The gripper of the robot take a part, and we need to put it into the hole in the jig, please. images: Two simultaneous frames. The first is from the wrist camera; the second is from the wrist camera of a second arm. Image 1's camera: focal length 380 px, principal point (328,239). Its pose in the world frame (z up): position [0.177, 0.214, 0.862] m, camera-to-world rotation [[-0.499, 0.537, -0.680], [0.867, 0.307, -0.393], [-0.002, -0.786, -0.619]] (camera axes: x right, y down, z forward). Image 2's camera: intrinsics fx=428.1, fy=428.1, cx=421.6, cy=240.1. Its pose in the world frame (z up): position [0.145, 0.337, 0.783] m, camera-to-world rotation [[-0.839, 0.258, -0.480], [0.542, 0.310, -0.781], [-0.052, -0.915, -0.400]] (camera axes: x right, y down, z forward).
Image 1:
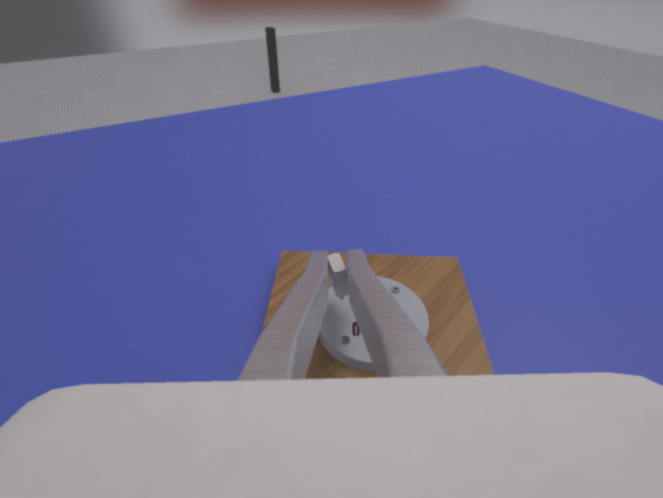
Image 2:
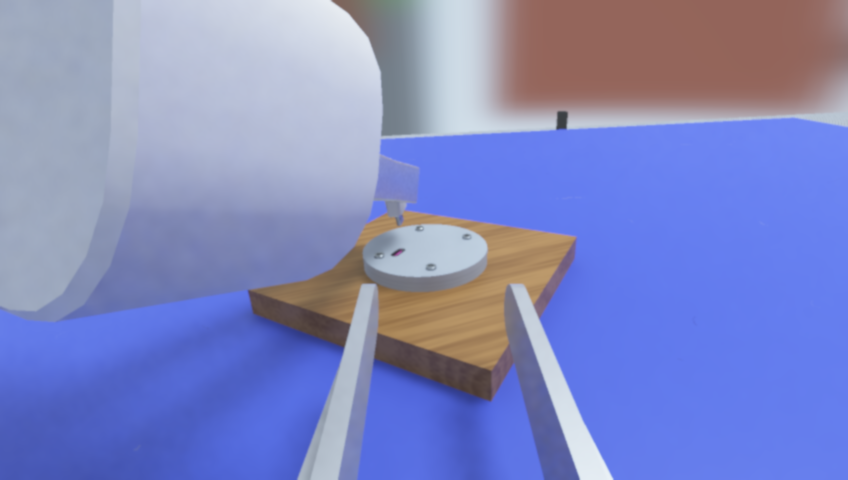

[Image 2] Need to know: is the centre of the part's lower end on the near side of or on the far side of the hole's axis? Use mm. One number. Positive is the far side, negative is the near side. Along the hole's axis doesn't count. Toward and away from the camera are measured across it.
+20.1

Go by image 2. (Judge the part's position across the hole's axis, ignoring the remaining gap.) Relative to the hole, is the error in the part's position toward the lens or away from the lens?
Away from the lens

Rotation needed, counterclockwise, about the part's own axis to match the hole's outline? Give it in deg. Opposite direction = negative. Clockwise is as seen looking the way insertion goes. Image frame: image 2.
-20

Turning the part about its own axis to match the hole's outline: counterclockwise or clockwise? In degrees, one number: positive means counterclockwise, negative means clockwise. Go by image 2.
-20

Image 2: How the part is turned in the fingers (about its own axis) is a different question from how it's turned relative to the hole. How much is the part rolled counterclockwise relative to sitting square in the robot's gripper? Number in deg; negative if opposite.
+16
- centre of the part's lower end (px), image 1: (340,294)
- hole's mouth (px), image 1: (356,328)
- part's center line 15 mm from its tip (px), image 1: (338,278)
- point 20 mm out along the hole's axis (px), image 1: (357,304)
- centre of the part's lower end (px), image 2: (400,222)
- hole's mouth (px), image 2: (398,252)
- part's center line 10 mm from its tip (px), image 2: (396,206)
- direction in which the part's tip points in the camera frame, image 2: [0.19, 0.88, 0.44]
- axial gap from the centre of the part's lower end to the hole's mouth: 8.5 mm
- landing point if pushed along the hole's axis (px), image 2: (401,236)
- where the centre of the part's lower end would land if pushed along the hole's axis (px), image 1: (340,304)

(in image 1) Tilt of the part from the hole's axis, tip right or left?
right

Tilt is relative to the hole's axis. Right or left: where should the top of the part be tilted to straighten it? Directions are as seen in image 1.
right
